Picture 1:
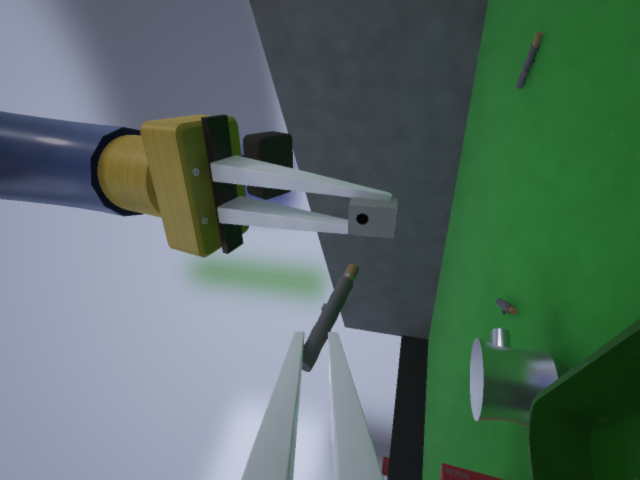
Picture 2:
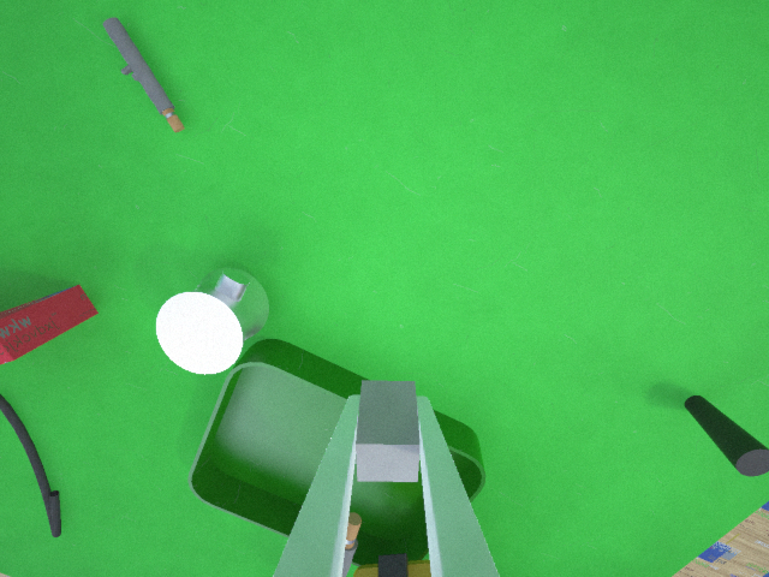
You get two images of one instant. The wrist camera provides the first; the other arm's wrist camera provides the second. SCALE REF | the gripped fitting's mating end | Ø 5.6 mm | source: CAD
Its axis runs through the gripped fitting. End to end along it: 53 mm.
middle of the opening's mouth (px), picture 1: (362, 219)
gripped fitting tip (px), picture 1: (353, 267)
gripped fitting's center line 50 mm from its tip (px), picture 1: (307, 358)
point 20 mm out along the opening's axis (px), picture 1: (358, 234)
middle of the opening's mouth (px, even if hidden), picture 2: (391, 459)
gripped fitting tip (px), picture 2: (353, 518)
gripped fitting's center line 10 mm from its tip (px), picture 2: (346, 541)
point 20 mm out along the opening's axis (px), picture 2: (391, 499)
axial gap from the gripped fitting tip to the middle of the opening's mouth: 30.4 mm
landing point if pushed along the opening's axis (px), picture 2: (350, 460)
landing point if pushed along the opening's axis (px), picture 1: (359, 239)

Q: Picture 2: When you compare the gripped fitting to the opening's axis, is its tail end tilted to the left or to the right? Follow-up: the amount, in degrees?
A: left, 17°

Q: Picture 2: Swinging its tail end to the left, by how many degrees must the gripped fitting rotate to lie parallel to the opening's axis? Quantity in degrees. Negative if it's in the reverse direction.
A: -17

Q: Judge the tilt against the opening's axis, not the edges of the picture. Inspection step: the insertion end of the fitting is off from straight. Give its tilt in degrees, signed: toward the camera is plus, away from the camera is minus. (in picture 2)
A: -14°

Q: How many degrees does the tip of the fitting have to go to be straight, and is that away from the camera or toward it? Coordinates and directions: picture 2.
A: 14°, toward the camera

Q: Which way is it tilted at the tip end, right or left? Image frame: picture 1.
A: right

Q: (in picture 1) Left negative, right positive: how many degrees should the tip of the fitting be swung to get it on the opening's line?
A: -12°
